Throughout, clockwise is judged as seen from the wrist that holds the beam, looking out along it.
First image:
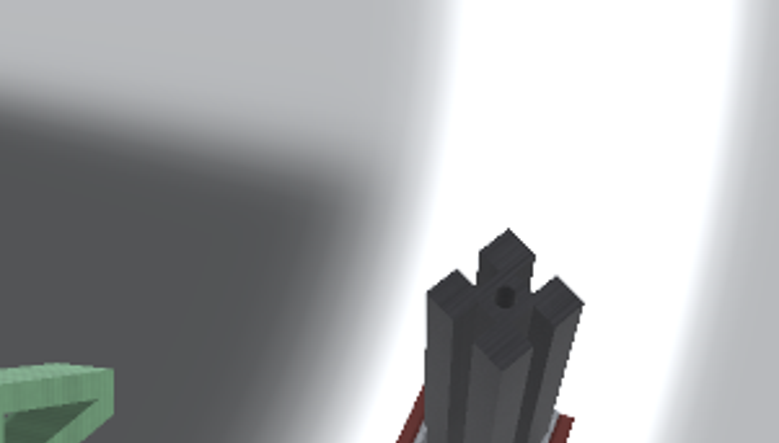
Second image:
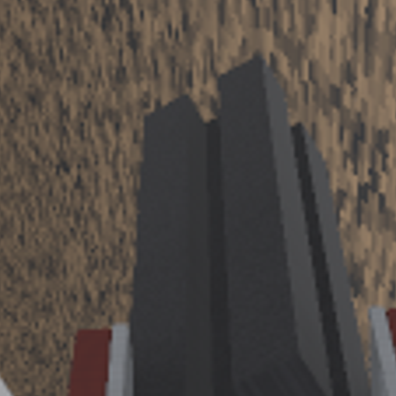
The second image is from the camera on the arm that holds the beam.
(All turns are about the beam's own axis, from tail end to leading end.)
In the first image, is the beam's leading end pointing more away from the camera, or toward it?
Toward
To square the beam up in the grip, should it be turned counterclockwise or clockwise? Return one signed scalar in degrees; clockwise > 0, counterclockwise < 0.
25.6
